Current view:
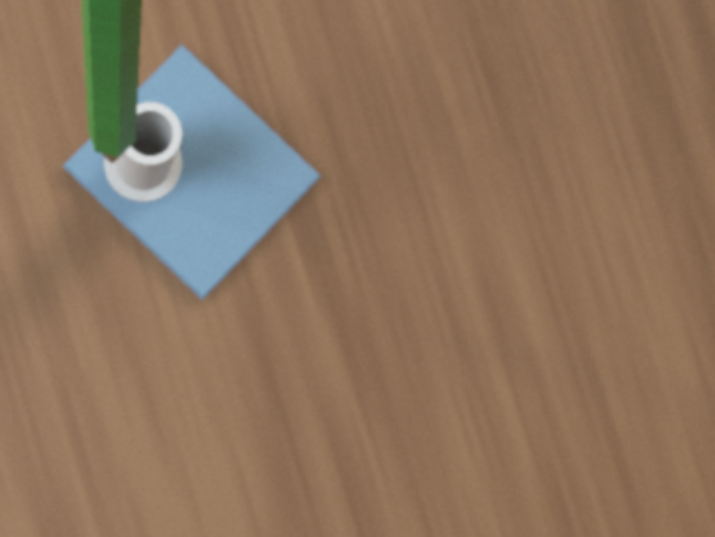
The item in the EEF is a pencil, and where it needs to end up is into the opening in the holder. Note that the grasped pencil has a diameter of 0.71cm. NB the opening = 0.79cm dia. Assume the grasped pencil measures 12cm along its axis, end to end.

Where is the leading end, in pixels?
(112, 161)

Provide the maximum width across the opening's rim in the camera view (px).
46 px

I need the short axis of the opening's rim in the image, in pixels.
45 px

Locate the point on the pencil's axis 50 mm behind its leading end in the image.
(111, 19)

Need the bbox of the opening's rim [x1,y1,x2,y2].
[127, 110, 173, 156]

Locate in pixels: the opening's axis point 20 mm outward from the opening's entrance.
(156, 106)

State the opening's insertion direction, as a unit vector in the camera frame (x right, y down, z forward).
[-0.03, 0.08, 1.00]

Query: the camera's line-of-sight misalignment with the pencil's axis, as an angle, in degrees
19°

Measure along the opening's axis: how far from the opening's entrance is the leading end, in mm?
Can't tell exactly from nearly end-on: probably 15 to 39 mm. A look from the side would settle it.

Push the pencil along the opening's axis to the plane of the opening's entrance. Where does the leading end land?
(109, 185)

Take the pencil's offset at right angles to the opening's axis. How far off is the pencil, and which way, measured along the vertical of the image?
9.0 mm toward the bottom

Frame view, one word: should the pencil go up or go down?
up

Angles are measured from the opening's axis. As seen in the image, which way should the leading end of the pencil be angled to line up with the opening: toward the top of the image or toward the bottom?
top

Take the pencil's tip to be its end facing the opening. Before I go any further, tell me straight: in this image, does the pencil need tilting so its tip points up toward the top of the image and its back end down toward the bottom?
Yes

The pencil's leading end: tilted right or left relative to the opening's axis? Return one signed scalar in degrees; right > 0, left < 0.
1

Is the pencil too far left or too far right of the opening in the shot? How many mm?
Left, 6.9 mm

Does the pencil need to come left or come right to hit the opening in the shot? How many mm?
Right, 6.9 mm
